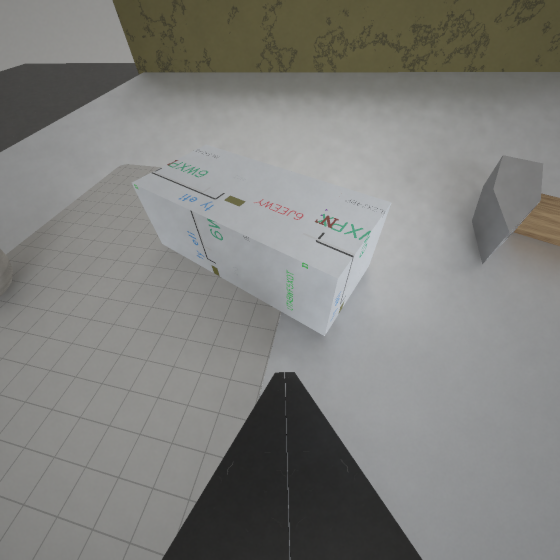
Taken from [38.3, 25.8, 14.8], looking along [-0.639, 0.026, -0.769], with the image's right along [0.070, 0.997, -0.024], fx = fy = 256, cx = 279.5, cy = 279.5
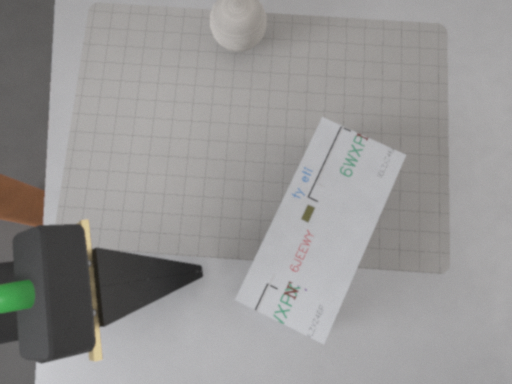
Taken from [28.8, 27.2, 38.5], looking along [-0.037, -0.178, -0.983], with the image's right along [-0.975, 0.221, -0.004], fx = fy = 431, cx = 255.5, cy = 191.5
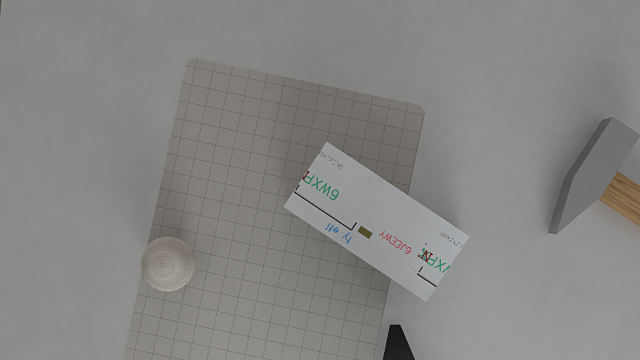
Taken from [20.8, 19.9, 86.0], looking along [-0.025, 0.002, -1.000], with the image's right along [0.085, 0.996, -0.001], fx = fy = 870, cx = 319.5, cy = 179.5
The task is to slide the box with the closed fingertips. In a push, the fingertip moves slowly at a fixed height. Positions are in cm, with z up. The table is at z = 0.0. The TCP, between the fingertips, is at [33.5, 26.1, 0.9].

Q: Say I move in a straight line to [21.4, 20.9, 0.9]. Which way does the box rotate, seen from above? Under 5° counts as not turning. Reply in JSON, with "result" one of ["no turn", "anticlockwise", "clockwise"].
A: {"result": "clockwise"}
